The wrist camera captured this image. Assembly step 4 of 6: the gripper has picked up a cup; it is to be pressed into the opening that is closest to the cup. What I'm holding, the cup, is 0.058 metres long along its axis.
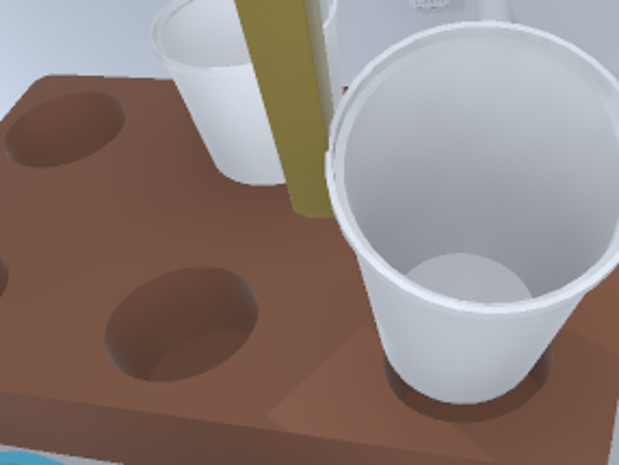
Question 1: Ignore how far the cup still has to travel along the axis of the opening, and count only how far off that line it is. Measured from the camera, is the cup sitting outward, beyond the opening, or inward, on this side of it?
Outward

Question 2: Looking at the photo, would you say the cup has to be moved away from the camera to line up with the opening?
No

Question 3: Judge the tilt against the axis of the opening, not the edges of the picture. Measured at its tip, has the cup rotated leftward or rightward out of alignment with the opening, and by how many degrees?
Leftward, 6.6°

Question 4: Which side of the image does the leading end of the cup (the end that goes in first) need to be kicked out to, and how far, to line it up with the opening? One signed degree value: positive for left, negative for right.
-6.6°

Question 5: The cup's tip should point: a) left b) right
b

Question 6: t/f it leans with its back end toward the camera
true
